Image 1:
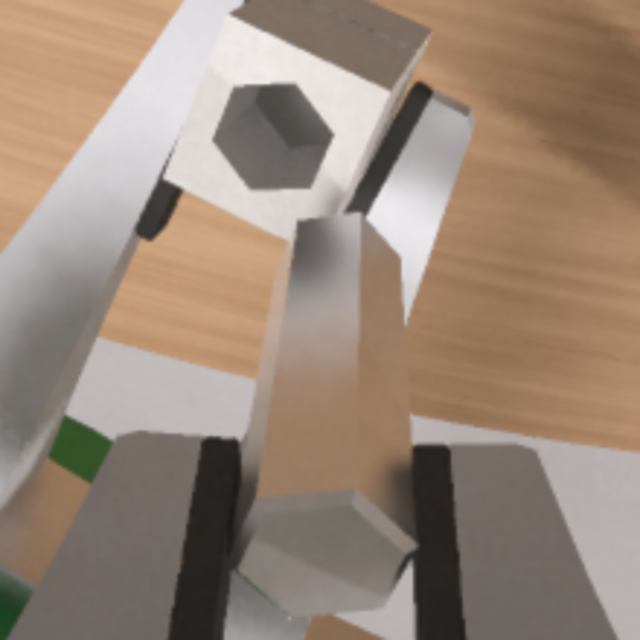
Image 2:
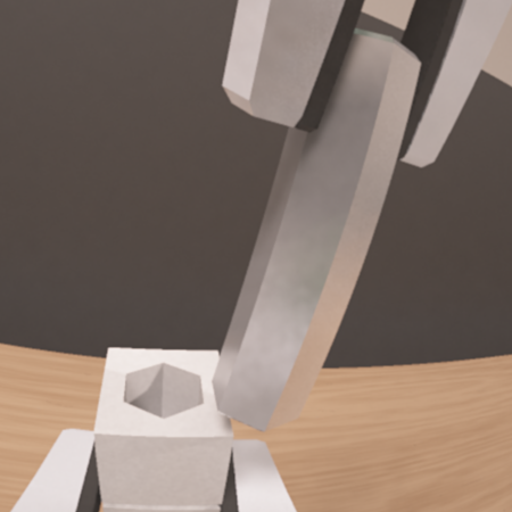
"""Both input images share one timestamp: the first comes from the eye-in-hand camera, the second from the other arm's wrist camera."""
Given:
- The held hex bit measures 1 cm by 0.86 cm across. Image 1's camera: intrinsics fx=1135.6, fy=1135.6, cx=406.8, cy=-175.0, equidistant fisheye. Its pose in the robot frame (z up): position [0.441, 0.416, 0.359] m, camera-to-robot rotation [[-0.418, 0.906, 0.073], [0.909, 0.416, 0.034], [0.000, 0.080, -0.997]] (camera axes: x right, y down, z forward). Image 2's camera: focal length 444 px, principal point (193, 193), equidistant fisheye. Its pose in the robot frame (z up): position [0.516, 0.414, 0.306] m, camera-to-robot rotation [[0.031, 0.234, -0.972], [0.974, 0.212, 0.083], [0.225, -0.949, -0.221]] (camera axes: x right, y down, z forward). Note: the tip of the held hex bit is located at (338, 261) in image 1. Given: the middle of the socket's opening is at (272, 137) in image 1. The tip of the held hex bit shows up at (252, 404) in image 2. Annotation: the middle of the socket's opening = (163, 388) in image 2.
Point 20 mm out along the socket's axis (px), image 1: (186, 228)
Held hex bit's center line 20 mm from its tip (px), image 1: (330, 394)
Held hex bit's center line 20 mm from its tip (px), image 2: (317, 225)
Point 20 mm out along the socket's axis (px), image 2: (169, 228)
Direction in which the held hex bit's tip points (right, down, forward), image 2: [-0.25, 0.95, 0.19]
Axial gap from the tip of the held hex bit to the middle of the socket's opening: 2.9 mm
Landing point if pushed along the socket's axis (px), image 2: (248, 423)
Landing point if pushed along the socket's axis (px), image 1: (346, 247)
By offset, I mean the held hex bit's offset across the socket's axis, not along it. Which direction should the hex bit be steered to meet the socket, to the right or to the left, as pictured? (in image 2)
It should be steered to the left.
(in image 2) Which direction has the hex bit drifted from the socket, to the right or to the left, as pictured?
It has drifted to the right.
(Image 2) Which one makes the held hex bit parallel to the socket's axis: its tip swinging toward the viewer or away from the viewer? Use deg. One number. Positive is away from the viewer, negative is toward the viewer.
5
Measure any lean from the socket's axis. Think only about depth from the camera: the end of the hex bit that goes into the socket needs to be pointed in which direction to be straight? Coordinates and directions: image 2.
Away from the camera
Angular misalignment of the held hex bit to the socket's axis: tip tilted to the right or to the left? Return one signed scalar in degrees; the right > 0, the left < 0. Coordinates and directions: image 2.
-10
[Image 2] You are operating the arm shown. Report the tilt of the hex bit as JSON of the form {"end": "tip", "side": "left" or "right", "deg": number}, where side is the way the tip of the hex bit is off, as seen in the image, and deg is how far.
{"end": "tip", "side": "left", "deg": 10}
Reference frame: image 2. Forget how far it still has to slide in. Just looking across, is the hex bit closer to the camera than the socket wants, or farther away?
closer
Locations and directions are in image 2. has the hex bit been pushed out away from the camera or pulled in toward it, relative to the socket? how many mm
pulled in toward the camera, 4.7 mm
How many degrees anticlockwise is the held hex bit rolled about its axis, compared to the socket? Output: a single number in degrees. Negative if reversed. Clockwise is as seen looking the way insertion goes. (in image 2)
1
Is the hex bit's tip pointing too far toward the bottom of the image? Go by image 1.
No
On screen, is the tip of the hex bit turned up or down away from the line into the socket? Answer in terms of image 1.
up
